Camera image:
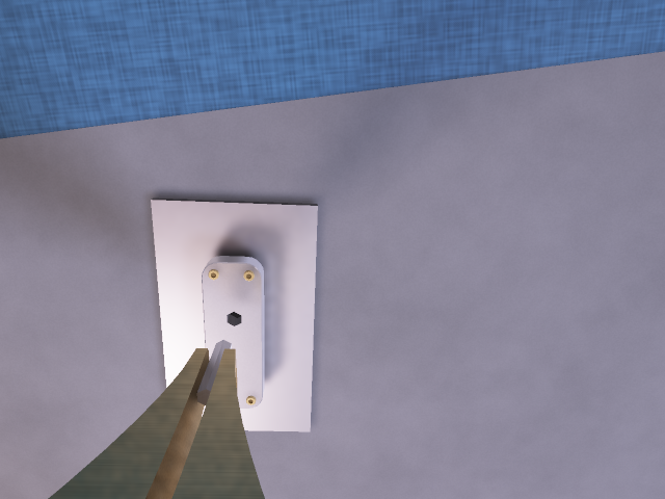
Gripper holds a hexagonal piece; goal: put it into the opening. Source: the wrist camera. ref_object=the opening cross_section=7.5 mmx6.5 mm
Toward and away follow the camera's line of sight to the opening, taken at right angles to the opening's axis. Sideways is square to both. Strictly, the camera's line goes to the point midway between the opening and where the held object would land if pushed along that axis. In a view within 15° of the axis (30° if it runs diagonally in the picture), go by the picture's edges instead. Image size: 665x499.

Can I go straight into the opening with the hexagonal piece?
Yes. It's lined up and straight, so guide it straight in.

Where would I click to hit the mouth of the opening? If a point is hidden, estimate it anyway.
(234, 319)

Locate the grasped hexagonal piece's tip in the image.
(224, 347)

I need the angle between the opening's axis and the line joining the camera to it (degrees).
30

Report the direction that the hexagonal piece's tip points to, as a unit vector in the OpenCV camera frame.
[-0.02, -0.34, 0.94]

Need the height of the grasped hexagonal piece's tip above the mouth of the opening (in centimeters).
2.39

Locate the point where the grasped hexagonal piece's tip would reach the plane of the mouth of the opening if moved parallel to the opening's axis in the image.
(234, 319)
